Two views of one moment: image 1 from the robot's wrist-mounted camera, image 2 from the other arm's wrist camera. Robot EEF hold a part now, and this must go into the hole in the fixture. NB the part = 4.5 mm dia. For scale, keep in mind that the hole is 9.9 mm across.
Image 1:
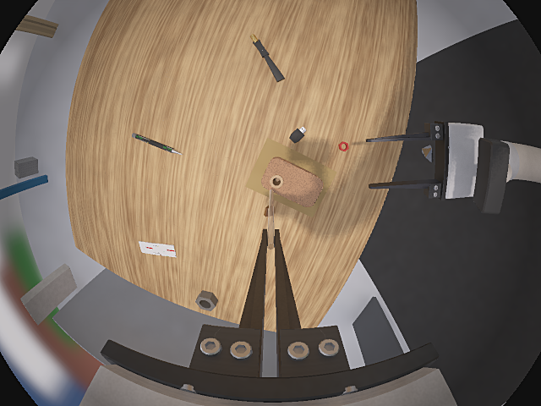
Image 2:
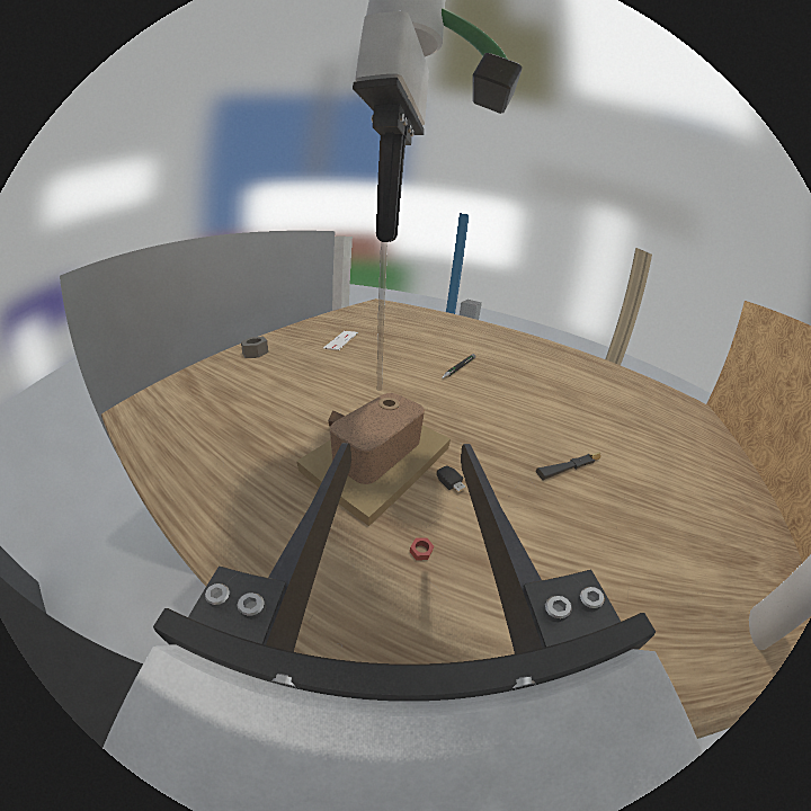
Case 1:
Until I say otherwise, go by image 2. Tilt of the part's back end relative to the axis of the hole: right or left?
left

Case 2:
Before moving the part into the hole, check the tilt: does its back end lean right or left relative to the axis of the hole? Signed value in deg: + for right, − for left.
-1.9

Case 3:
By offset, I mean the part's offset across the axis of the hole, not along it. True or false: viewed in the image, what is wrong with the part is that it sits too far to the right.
False

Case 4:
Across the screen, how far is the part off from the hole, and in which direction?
8.3 mm to the left

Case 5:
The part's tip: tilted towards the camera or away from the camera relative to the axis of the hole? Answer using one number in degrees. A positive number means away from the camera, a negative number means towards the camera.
2.2

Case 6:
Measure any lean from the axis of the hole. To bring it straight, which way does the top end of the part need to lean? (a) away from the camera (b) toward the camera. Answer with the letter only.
a

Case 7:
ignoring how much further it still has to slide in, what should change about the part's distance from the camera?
make it closer

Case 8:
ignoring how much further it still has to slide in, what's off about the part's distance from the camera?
it's too far
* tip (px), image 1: (271, 191)
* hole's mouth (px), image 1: (276, 181)
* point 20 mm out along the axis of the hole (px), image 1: (276, 185)
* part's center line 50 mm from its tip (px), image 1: (271, 204)
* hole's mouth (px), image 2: (389, 403)
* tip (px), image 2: (379, 389)
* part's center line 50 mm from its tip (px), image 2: (380, 329)
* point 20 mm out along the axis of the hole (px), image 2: (390, 380)
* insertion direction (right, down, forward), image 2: [-0.09, 0.84, 0.53]
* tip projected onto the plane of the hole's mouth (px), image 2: (379, 397)
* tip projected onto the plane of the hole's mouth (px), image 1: (271, 189)

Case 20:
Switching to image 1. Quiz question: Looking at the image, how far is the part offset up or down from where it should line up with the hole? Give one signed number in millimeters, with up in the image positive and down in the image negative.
-10.0 mm
